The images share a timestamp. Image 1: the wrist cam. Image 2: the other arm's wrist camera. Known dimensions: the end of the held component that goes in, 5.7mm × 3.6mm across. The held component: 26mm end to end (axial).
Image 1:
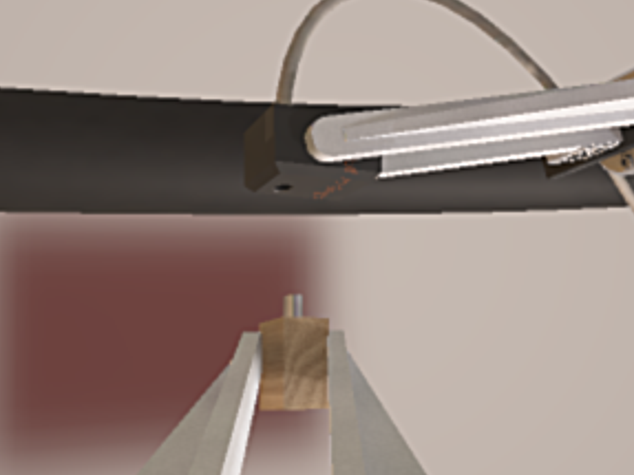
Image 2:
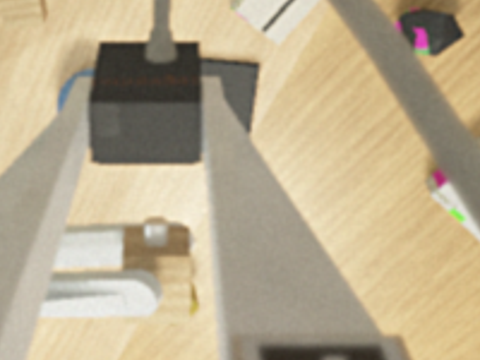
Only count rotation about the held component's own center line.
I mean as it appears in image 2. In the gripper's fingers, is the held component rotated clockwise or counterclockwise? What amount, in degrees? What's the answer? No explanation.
counterclockwise, 24°

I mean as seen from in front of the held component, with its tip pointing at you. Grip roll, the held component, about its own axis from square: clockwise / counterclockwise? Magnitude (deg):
counterclockwise, 24°

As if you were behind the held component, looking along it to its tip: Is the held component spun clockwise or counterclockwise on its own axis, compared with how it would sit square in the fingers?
clockwise

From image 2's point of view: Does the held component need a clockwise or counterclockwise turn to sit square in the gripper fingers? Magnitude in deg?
clockwise, 24°
